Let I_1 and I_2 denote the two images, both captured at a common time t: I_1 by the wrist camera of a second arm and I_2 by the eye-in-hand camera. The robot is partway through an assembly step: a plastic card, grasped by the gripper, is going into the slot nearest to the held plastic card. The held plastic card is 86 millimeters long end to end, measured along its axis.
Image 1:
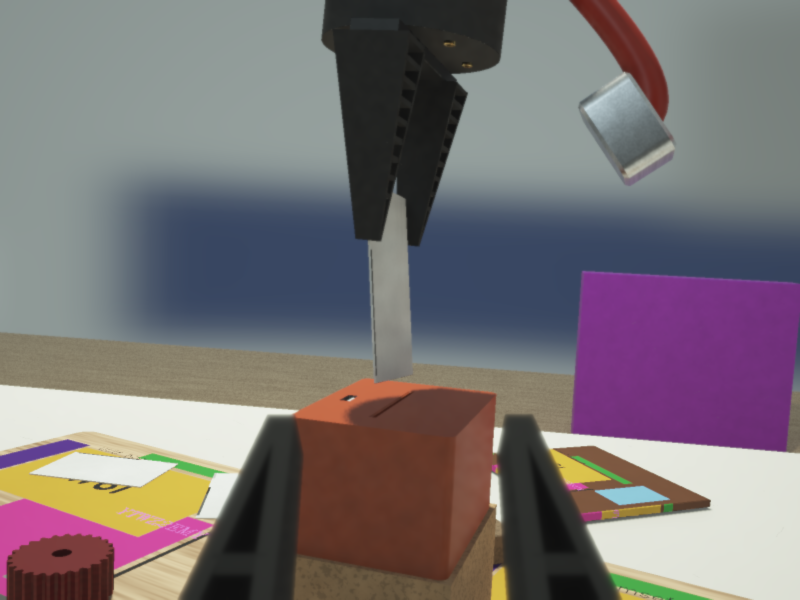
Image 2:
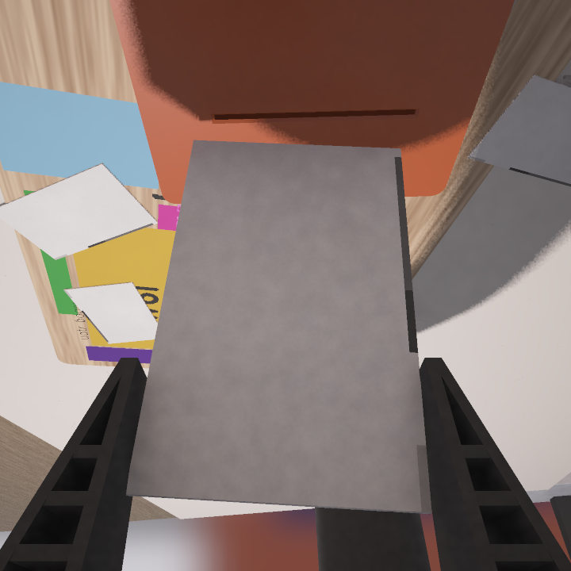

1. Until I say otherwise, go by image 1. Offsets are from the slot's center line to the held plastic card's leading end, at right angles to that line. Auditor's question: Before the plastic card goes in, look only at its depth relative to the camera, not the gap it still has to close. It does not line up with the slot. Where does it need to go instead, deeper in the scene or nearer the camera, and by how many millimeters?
Nearer the camera, 6.0 mm

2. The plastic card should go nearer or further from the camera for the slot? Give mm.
Nearer, 6.0 mm.

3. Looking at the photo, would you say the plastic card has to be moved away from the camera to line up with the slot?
No

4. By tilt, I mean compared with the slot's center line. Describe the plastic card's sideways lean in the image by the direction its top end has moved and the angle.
Left, 5°

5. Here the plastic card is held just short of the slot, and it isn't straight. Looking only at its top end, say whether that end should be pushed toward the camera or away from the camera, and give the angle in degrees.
Toward the camera, 8°

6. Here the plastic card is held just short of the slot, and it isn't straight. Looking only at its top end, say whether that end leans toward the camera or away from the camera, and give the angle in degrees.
Away from the camera, 8°

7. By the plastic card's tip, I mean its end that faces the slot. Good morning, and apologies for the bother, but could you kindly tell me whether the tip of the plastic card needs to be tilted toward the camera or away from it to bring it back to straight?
Away
